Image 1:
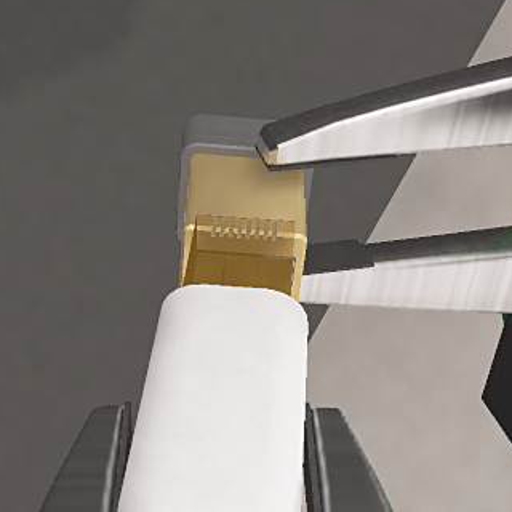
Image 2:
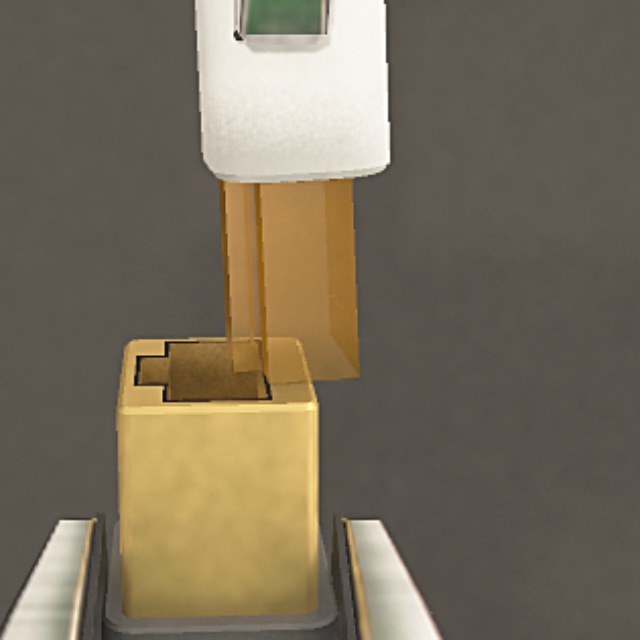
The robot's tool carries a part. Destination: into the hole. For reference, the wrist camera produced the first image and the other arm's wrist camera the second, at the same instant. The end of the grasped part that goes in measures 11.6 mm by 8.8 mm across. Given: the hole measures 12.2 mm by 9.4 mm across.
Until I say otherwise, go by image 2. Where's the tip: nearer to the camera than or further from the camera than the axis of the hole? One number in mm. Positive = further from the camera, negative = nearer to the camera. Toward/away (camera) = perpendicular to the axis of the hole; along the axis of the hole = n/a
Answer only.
0.3
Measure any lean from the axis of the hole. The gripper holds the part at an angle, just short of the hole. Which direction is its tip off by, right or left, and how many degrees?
Right, 2 degrees
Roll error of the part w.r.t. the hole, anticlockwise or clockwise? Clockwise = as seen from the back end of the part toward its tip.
Anticlockwise
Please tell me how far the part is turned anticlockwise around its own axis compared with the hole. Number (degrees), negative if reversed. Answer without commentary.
4
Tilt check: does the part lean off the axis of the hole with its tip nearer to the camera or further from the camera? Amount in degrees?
Nearer, 3°
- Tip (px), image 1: (245, 238)
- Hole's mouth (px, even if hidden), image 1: (240, 278)
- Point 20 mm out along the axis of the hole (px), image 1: (236, 403)
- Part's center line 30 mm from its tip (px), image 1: (219, 446)
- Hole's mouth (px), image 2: (215, 369)
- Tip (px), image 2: (301, 360)
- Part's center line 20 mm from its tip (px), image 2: (290, 100)
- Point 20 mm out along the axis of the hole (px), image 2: (212, 111)
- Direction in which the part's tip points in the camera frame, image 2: [0.05, 0.99, 0.10]
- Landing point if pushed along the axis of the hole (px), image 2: (301, 368)
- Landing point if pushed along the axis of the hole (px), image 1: (245, 235)
